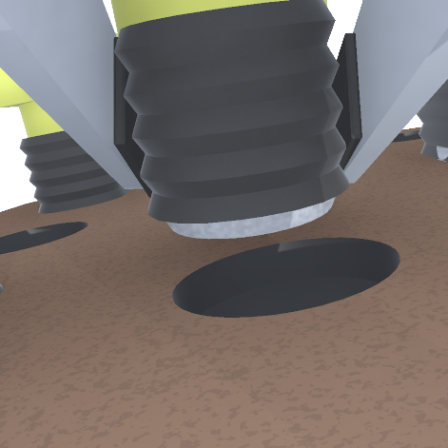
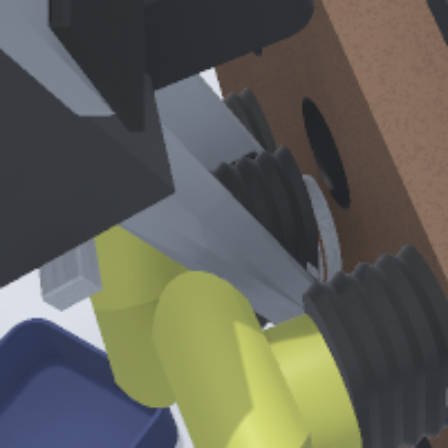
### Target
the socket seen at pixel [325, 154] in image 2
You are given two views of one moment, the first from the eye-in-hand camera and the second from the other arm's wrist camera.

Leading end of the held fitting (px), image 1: (251, 212)
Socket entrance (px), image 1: (284, 270)
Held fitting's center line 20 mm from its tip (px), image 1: (234, 99)
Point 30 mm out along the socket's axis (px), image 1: (243, 46)
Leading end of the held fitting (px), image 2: (322, 226)
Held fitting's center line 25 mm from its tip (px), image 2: (237, 251)
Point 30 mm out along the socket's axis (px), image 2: (218, 193)
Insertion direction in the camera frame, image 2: [0.91, -0.36, 0.22]
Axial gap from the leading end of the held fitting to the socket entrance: 4.2 mm
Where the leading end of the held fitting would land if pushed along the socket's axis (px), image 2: (336, 220)
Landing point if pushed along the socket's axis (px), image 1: (255, 234)
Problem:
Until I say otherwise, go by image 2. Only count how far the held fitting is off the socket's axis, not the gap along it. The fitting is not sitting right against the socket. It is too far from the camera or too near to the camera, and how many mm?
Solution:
Too far from the camera, by 18.8 mm.
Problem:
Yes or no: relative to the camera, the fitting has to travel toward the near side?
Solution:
Yes
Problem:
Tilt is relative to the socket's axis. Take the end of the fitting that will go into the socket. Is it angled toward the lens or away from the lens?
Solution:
Away from the lens
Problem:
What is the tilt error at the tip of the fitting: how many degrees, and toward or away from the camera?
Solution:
1.9° away from the camera
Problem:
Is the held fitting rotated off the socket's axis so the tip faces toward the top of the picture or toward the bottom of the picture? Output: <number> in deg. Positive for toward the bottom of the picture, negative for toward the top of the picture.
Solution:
+4.4
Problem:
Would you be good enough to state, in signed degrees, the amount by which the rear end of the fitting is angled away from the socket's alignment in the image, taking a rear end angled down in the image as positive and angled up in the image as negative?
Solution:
-4.4°
